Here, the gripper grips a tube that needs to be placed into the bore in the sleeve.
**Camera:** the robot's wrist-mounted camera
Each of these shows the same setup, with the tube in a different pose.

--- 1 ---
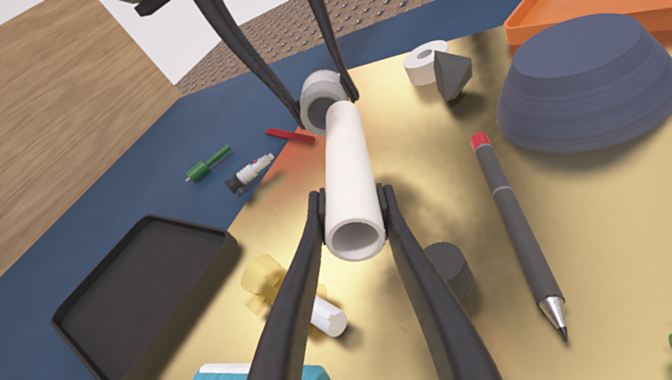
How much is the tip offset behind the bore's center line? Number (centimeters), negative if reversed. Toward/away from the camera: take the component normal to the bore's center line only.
0.1
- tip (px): [343, 117]

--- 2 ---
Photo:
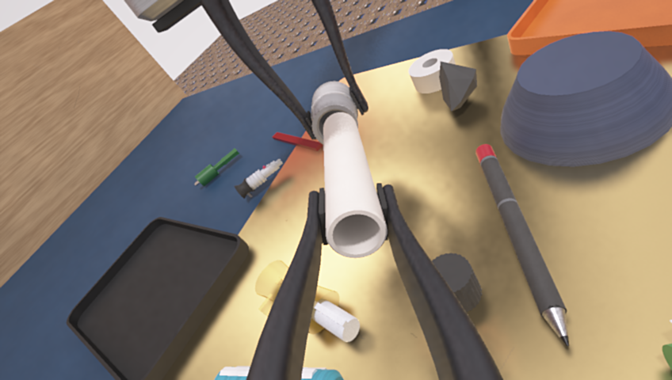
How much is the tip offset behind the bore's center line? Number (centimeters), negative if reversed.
-0.2
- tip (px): [340, 128]

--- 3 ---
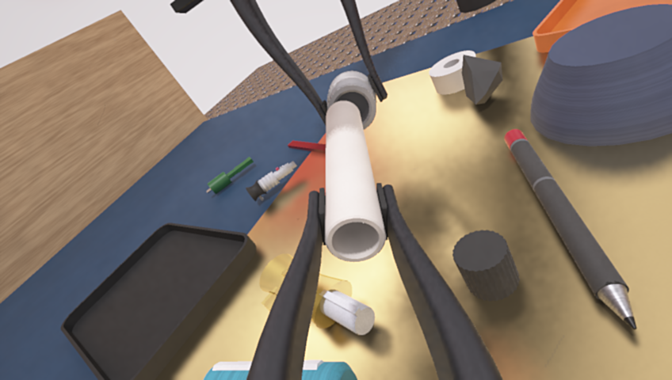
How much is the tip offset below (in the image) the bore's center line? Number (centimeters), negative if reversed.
0.4
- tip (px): [343, 117]

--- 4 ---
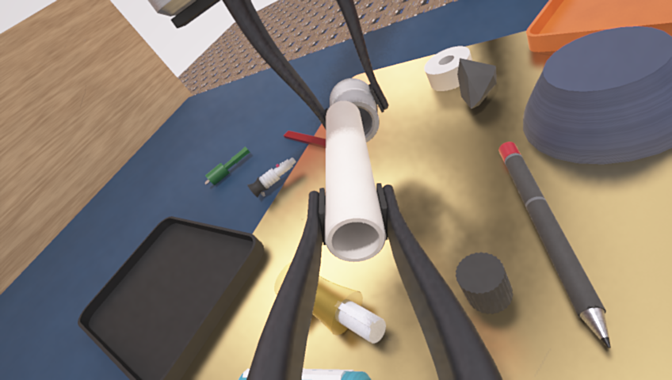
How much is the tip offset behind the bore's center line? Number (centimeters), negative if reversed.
-0.8
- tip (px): [343, 117]

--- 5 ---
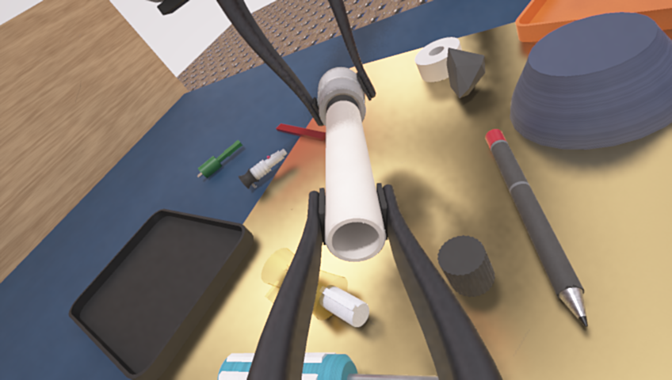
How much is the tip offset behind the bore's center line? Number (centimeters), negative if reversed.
0.0
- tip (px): [343, 117]

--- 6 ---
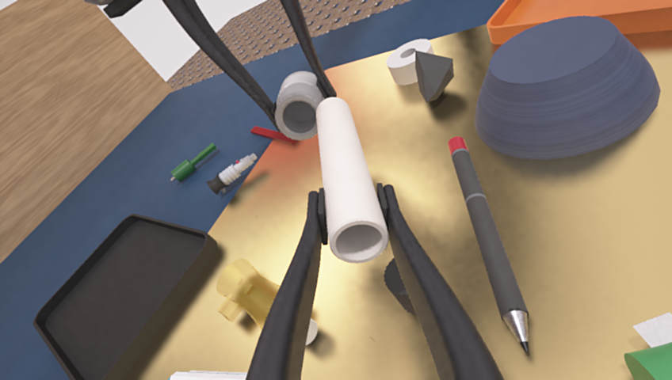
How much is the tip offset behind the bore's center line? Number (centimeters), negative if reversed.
-0.5
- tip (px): [333, 113]

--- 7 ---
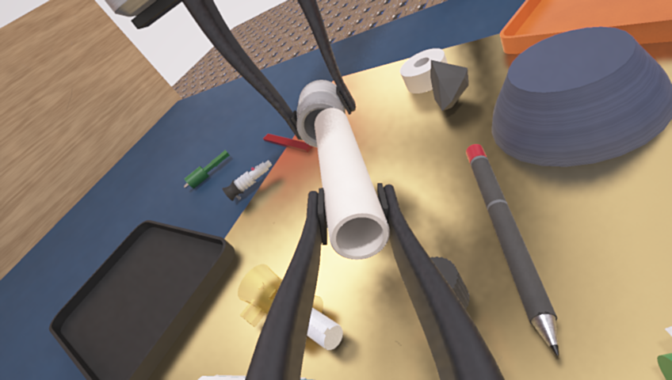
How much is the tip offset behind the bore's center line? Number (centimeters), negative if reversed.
-0.2
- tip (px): [331, 124]
